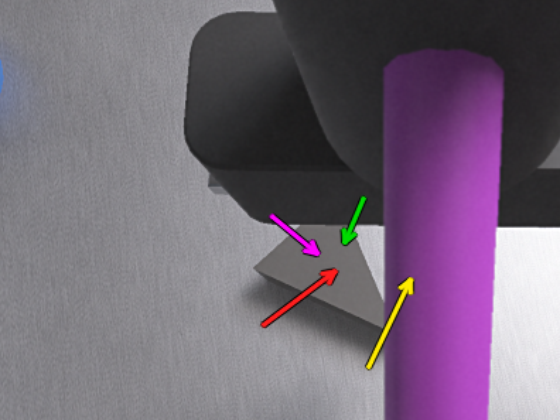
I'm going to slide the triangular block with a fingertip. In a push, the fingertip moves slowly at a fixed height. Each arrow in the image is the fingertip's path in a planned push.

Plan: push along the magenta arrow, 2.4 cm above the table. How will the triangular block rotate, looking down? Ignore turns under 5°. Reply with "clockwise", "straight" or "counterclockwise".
straight
